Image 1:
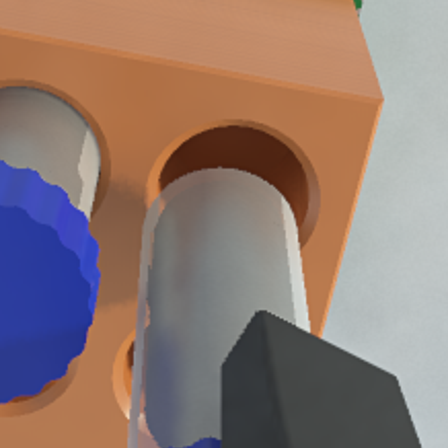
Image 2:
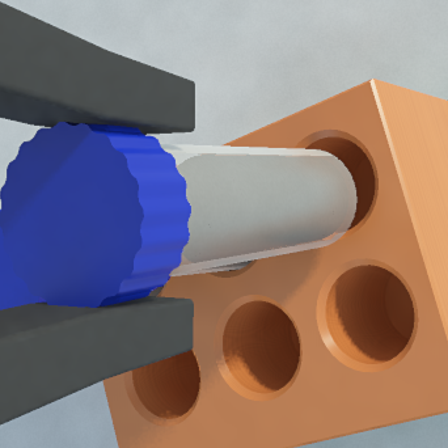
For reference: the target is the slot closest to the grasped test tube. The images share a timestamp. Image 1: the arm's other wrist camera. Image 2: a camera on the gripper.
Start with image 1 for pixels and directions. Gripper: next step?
Tilt the grasped test tube's tail end 3 degrees towards the camera, pivoting on its leading end. Move the grasped test tube 2.3 mm right and 3.0 mm towards the camera. Then slide it straight in.
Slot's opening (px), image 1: [232, 202]
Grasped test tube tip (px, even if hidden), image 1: [219, 235]
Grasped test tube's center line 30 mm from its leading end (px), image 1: [222, 329]
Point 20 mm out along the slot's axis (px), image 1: [233, 252]
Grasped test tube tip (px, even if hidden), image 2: [313, 198]
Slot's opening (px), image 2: [328, 185]
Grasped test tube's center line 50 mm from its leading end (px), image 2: [206, 206]
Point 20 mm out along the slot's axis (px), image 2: [290, 183]
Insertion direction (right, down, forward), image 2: [0.47, 0.00, 0.88]
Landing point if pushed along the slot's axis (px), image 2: [326, 198]
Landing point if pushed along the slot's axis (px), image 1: [219, 217]
